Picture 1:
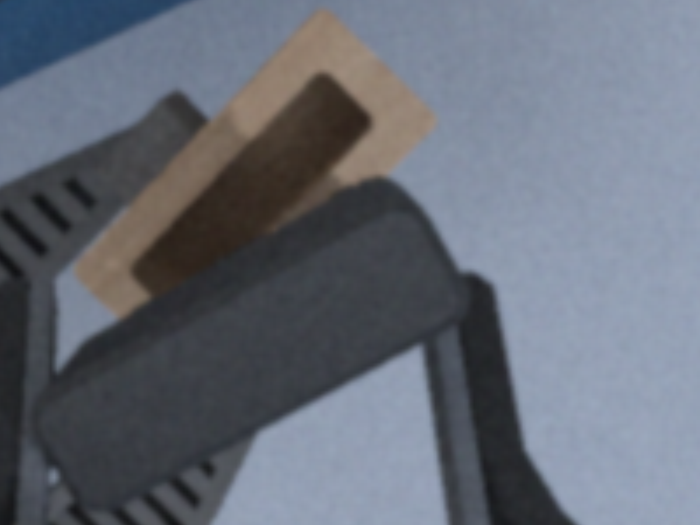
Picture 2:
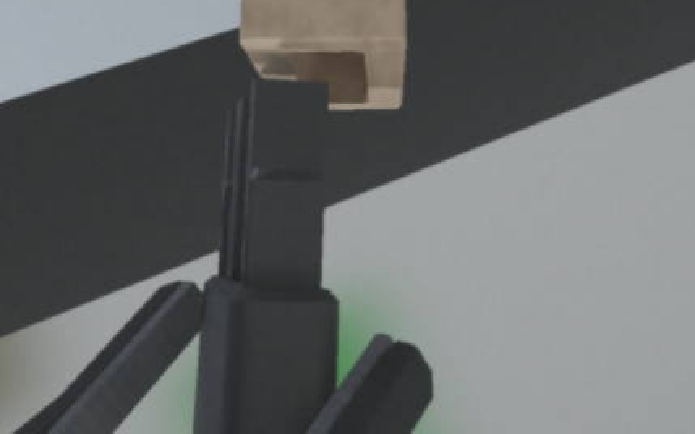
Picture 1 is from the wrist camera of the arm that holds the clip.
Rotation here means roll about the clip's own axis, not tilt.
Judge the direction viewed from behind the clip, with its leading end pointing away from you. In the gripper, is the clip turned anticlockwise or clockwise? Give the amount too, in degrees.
30° anticlockwise
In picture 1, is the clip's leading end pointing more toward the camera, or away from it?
Away
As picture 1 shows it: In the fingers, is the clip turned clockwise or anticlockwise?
Anticlockwise
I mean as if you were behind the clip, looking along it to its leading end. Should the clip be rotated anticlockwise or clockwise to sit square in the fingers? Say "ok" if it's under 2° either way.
Clockwise
